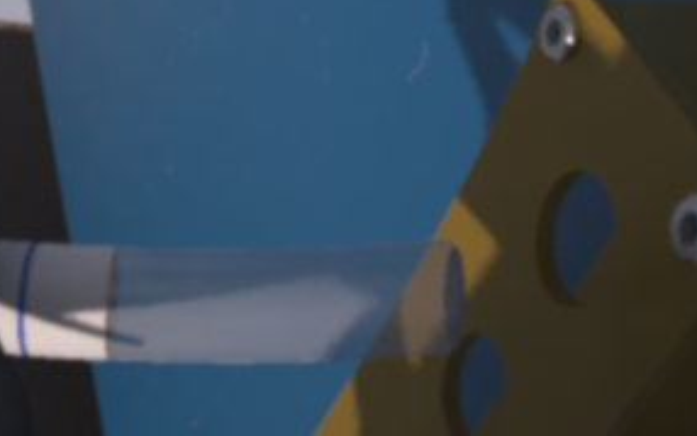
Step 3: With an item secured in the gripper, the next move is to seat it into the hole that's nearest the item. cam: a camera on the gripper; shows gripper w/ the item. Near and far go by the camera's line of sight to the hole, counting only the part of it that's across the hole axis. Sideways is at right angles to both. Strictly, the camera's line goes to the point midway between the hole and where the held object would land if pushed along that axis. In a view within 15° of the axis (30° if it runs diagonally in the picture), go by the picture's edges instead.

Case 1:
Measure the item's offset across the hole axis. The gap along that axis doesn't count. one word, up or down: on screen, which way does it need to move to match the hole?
up
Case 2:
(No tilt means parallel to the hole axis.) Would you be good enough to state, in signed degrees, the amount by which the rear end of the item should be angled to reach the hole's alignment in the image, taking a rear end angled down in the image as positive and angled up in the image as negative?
-2°
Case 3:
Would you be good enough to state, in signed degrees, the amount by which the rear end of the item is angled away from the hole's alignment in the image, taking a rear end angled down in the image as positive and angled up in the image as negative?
+2°
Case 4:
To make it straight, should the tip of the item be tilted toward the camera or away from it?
The tip should be tilted 18° away from the camera.
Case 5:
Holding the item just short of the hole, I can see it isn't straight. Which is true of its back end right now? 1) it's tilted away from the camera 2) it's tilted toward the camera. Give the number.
1
